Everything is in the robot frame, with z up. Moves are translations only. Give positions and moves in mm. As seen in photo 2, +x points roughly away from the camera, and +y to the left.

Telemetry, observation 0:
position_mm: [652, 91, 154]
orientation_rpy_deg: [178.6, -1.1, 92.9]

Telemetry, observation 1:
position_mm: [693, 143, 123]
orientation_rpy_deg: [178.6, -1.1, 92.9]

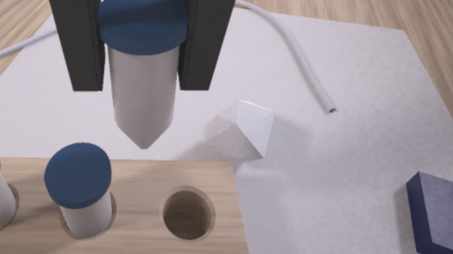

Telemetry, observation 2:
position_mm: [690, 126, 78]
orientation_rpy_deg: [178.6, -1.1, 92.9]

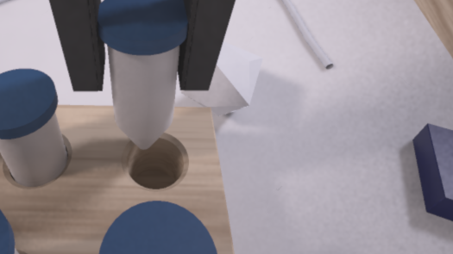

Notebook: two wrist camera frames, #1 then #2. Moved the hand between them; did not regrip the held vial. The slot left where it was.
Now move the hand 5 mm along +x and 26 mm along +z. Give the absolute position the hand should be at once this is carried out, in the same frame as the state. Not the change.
[695, 126, 104]

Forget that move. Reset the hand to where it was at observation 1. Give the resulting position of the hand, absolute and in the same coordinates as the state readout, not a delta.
[693, 143, 123]
